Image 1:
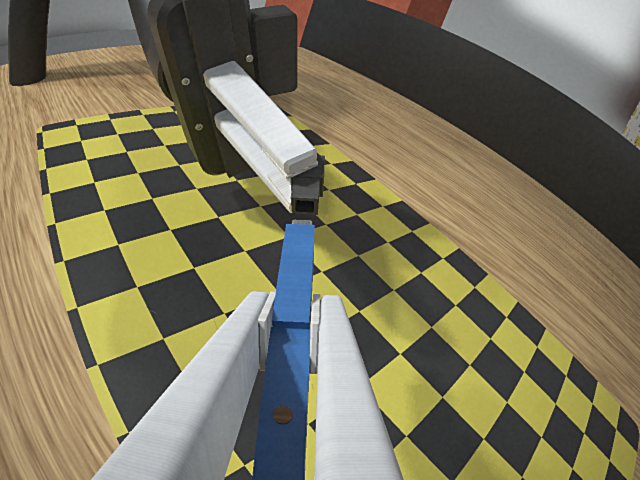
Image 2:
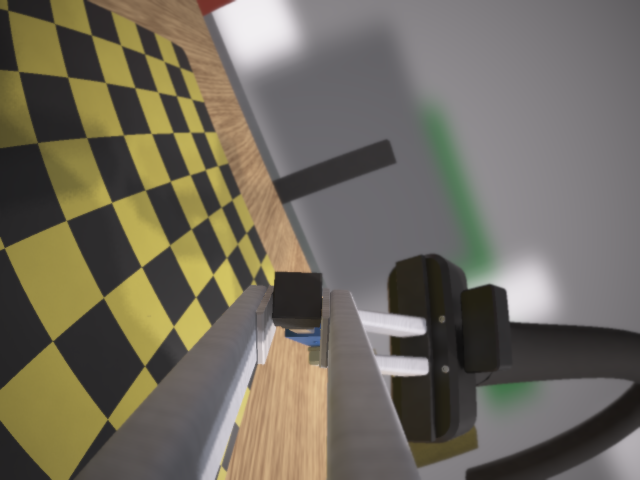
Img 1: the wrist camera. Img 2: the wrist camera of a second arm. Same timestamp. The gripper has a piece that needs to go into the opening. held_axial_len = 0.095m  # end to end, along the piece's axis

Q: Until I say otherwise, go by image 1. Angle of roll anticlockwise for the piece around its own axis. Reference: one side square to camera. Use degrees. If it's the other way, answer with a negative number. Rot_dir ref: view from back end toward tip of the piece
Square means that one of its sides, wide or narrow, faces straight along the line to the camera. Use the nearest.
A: +5

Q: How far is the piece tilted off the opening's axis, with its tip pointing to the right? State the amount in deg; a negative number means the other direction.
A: 0

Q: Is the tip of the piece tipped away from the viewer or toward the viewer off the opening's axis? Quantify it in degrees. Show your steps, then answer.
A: If it were straight, the piece would be seen about 56° from end-on
It's seen about 38° from end-on
Its back end leans 56 - 38 = 18° toward the viewer, so its tip points away from the viewer
So: 18° away

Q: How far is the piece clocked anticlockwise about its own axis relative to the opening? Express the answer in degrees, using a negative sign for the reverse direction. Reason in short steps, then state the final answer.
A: Across its tip, its midline runs from (292, 226) to (311, 227)
Matched to the opening, that would run from (292, 226) to (311, 227)
So it's rolled about 0°
So: 0

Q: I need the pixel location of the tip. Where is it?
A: (302, 227)

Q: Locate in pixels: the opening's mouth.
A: (304, 206)

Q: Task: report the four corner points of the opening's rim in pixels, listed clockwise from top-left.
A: (294, 199), (314, 201), (314, 212), (295, 211)

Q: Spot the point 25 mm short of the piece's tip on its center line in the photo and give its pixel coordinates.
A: (297, 271)

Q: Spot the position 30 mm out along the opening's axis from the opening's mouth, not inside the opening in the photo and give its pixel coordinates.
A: (297, 271)

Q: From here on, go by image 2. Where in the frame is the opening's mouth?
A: (298, 313)

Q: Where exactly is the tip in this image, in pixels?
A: (297, 320)

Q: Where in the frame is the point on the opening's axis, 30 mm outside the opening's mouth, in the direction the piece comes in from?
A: (298, 329)

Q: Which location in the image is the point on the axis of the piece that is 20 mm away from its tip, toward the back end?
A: (312, 328)

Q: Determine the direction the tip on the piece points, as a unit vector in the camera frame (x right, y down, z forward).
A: [-0.26, -0.39, -0.88]

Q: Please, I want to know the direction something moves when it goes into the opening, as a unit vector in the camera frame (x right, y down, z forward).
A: [0.05, -0.43, -0.90]

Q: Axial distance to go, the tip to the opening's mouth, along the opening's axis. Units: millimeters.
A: 10.3 mm

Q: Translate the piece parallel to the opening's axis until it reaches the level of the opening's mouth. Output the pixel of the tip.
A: (297, 313)

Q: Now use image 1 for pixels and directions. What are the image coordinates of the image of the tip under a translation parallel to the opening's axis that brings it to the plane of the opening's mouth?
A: (304, 206)
